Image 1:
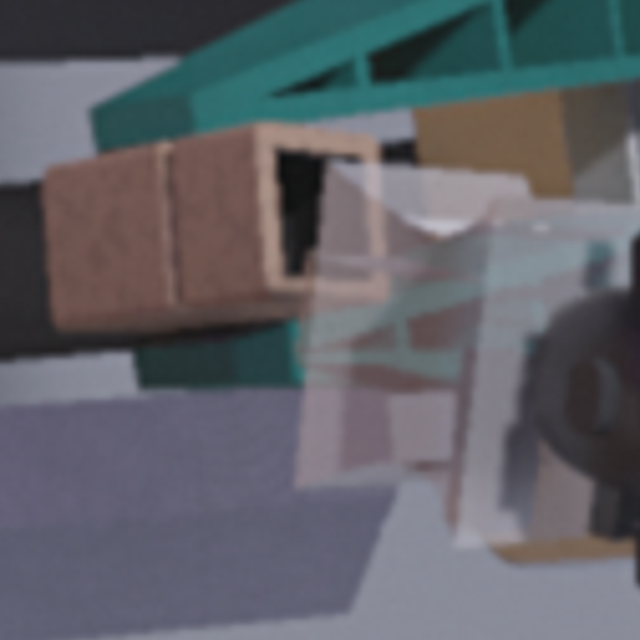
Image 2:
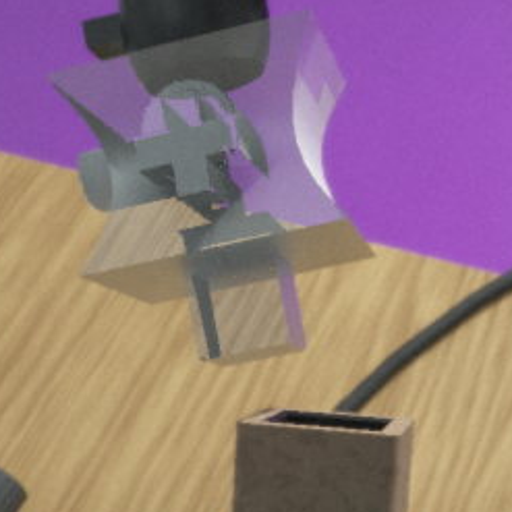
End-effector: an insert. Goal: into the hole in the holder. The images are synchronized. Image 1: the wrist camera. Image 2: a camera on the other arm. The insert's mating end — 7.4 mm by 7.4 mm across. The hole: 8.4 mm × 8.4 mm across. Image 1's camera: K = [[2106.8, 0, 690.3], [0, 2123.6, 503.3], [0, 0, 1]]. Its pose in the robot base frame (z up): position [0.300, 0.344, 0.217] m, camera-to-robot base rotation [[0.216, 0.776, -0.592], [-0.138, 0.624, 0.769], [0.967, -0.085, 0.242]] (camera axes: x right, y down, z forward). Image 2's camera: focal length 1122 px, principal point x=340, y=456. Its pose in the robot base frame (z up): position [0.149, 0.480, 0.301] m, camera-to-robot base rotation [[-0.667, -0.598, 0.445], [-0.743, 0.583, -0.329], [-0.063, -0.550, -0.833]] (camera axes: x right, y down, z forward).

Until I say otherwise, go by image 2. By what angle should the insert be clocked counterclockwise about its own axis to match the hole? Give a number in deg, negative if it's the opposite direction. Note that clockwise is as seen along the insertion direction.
0
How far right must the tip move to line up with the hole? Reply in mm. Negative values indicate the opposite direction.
+6
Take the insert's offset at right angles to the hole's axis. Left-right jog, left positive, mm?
-6 mm
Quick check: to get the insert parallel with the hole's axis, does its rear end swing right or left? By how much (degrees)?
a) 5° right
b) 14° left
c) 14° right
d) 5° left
c
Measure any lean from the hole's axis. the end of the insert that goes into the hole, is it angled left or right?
right
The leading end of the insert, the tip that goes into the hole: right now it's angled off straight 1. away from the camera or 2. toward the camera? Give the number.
2
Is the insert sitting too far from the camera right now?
Yes
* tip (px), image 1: x=342, y=309
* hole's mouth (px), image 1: x=324, y=215
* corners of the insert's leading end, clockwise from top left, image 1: x=304, y=253, x=390, y=256, x=378, y=362, x=294, y=363
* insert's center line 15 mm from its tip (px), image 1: x=490, y=349
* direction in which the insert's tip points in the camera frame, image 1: [-0.73, -0.23, 0.64]
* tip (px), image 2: x=255, y=355
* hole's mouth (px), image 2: x=330, y=420
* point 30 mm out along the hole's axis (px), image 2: x=355, y=17
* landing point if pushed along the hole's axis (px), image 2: x=252, y=408
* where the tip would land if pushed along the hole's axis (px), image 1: x=297, y=314
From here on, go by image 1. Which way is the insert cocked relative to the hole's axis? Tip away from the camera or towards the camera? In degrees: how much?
away, 9°
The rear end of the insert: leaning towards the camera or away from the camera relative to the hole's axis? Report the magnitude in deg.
towards, 9°
